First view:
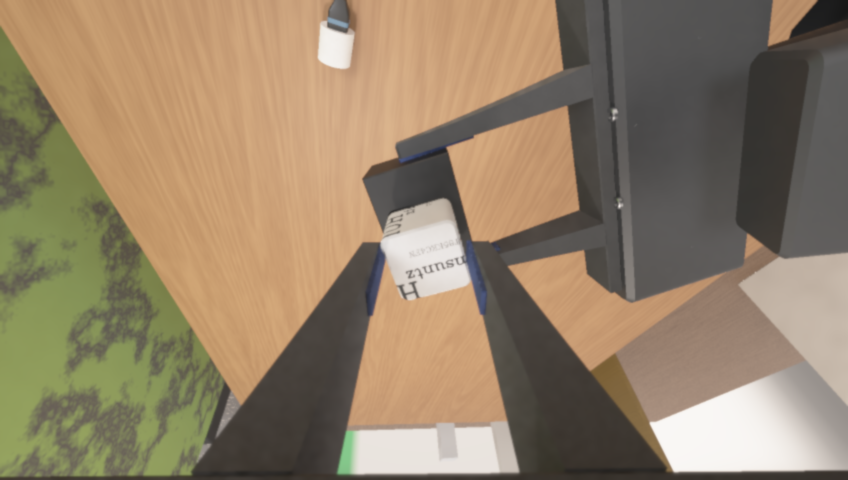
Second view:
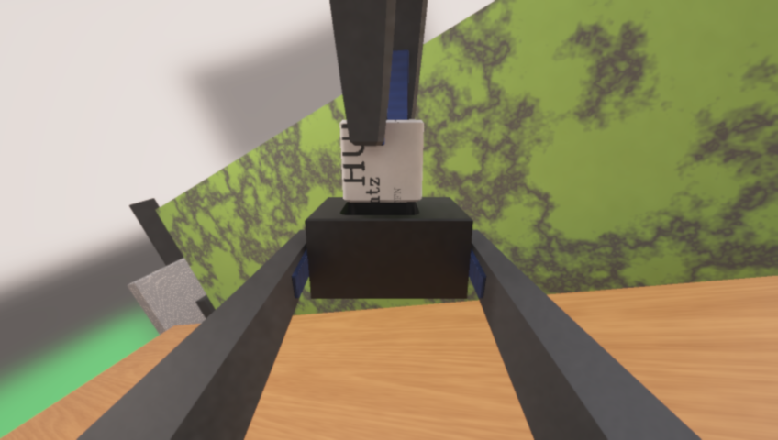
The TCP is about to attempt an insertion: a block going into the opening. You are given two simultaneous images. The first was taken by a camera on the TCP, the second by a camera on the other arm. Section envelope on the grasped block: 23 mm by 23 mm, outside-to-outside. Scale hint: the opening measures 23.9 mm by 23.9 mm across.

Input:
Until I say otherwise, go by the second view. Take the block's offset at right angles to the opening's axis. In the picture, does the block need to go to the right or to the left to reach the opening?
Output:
It needs to go to the left.
